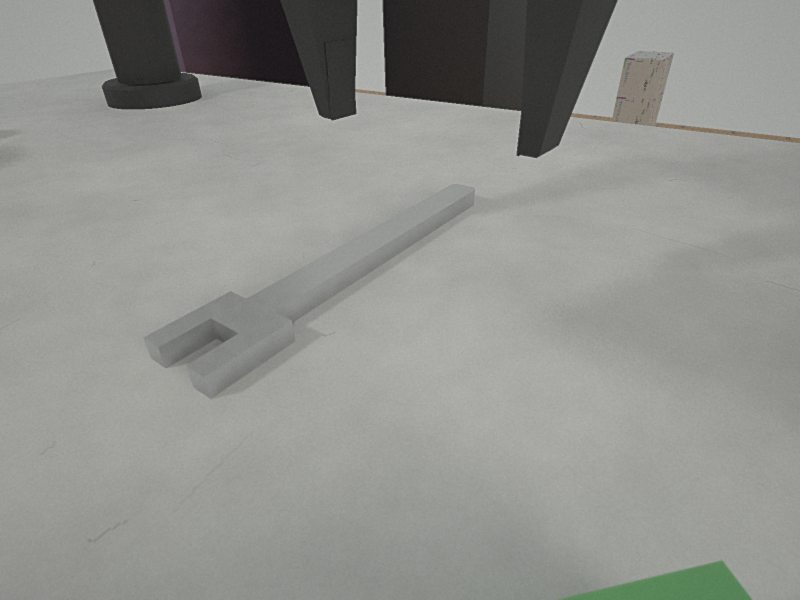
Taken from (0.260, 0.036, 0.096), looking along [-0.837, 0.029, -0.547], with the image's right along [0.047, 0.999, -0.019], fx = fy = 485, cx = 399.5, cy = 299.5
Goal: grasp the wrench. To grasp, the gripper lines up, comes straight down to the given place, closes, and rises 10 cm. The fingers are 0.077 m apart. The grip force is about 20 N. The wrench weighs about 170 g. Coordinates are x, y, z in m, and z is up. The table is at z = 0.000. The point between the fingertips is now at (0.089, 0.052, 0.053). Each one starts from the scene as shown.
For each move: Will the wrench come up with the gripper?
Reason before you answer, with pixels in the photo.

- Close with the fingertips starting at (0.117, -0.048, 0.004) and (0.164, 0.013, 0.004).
Open fingertips: (143, 305) and (302, 394)
Their height above the table: 0.004 m
Way in: clear.
The fingers overlap it by 0.004 m from their tips.
Width at the pads: 0.030 m
Once gripped, the pads press on it head-on.
Weight: about 170 g
Center of mass: (348, 263), 0.061 m horizontally from the middle of where it's gripped
The pads can hold that.
Answer: Yes.

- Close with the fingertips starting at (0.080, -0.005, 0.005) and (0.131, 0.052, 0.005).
Open fingertips: (283, 250) and (436, 315)
Their height above the table: 0.005 m
Way in: clear.
The fingers overlap it by 0.003 m from their tips.
Width at the pads: 0.014 m
Once gripped, the pads press on it head-on.
Weight: about 170 g
Center of mass: (348, 263), 0.009 m horizontally from the middle of where it's gripped
The pads can hold that.
Answer: Yes.

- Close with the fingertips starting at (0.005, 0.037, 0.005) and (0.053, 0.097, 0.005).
Open fingertips: (382, 183) and (514, 214)
Their height above the table: 0.005 m
Way in: clear.
The fingers overlap it by 0.003 m from their tips.
Width at the pads: 0.013 m
Once gripped, the pads press on it head-on.
Weight: about 170 g
Center of mass: (348, 263), 0.077 m horizontally from the middle of where it's gripped
The pads can hold that.
Answer: Yes.

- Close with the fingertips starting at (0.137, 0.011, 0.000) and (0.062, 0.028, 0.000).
Open fingertips: (310, 343) and (366, 238)
Their height above the table: 0.000 m
Way in: a finger hits the wrench at (289, 322).
Answer: No.

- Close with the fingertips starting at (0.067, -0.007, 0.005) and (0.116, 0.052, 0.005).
Open fingertips: (283, 237) and (431, 292)
Their height above the table: 0.005 m
Way in: clear.
The fingers overlap it by 0.004 m from their tips.
Width at the pads: 0.013 m
Once gripped, the pads press on it head-on.
Weight: about 170 g
Center of mass: (348, 263), 0.000 m horizontally from the middle of where it's gripped
The pads can hold that.
Answer: Yes.
